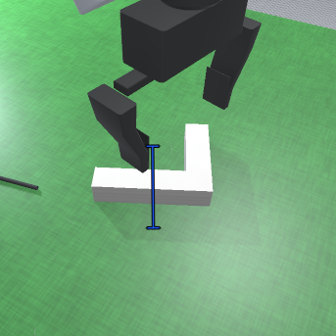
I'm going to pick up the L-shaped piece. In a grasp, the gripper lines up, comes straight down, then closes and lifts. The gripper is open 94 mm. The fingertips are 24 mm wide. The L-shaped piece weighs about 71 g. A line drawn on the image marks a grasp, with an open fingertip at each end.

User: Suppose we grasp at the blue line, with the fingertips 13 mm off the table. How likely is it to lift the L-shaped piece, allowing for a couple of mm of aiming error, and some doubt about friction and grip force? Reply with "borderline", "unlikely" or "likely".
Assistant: likely
